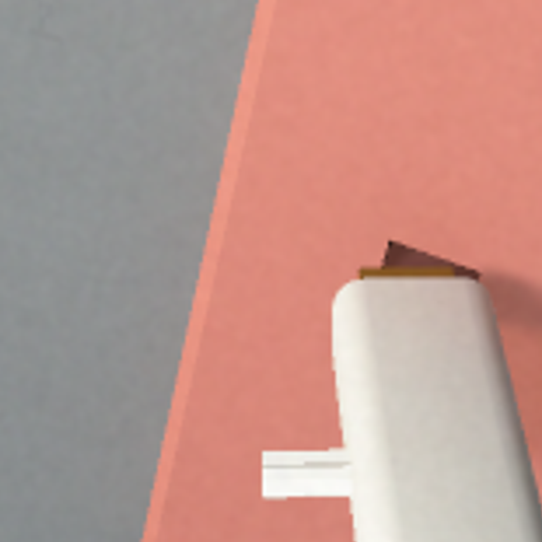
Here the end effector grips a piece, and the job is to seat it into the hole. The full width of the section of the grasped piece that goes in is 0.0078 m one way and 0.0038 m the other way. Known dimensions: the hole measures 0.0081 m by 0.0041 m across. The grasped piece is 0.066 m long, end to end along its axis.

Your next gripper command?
Swing the piece's back end 14.1° left and 13.1° farther from the camera, pivoting on its tip. Turn it 13.2° clockwise, as seen from its back end. Shift the piece 1.6 mm right. Then push it straight in.

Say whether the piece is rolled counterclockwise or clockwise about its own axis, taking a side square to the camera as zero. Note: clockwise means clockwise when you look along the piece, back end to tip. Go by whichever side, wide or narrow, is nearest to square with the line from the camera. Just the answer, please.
clockwise

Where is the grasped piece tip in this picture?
(404, 287)

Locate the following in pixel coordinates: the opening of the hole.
(429, 275)

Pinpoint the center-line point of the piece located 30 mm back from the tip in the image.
(440, 486)

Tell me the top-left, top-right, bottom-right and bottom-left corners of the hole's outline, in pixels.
(389, 239), (481, 272), (468, 310), (378, 277)

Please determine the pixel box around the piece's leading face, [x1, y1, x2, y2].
[357, 266, 452, 308]

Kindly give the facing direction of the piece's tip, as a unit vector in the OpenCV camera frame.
[-0.12, -0.66, 0.74]

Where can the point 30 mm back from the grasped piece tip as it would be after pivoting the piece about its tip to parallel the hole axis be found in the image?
(319, 528)

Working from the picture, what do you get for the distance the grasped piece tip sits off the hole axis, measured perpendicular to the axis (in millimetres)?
1.6 mm
